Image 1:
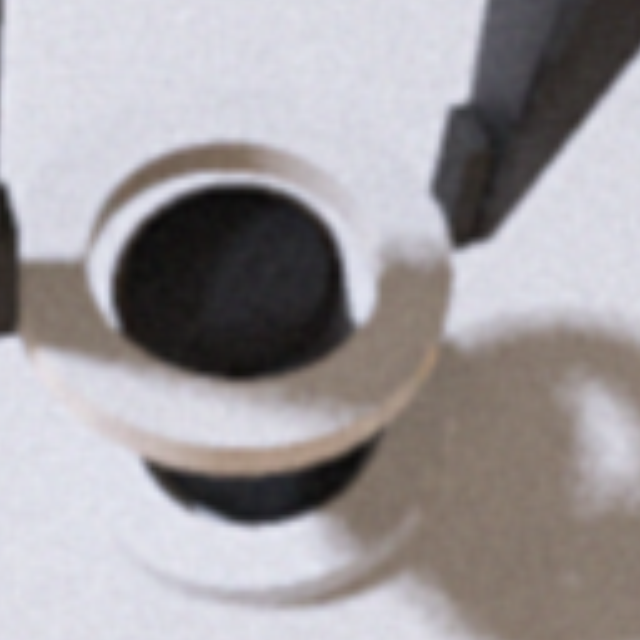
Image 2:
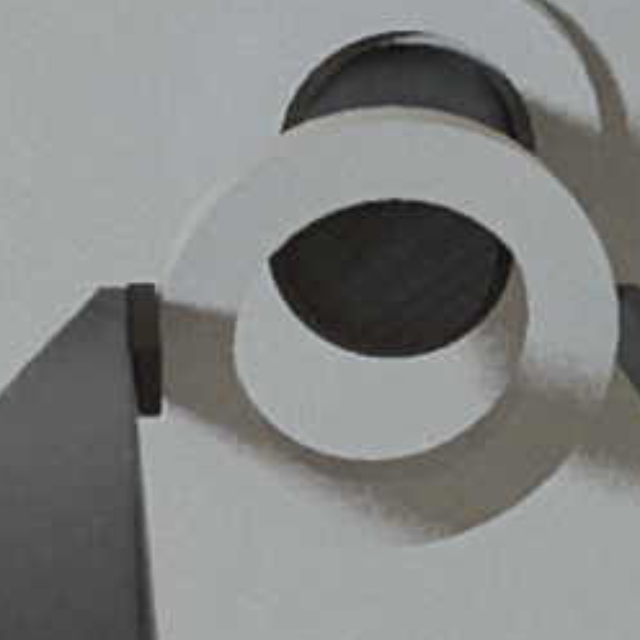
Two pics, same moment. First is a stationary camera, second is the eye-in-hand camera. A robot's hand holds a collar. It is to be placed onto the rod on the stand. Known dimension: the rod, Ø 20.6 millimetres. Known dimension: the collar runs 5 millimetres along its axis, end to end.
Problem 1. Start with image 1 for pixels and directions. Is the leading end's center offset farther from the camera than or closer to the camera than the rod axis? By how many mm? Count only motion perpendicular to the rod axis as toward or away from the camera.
4.6 mm closer

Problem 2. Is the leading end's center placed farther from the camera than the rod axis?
No

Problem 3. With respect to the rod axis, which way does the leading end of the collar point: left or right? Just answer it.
Left

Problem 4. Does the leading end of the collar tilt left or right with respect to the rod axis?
Left

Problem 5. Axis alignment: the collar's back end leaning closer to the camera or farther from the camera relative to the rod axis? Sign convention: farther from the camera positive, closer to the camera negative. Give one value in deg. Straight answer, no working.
2

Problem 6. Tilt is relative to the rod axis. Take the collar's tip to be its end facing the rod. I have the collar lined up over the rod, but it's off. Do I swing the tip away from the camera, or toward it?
Away from the camera.

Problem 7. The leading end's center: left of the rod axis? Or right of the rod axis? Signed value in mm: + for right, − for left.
0.2

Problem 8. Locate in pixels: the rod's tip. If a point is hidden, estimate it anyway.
(225,271)

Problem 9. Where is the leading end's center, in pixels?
(231,287)

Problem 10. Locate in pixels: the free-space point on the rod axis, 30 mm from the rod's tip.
(177,76)

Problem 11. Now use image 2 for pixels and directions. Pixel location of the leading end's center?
(379,324)

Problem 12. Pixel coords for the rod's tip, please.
(387,250)

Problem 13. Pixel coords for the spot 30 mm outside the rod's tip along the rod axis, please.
(360,395)

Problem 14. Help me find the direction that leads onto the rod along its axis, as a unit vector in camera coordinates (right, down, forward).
[0.18, -0.39, 0.90]

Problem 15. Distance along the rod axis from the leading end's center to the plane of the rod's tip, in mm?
4.9 mm

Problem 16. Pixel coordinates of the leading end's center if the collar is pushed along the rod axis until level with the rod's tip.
(383,303)

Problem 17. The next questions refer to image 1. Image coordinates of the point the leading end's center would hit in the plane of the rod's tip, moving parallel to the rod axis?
(238,315)
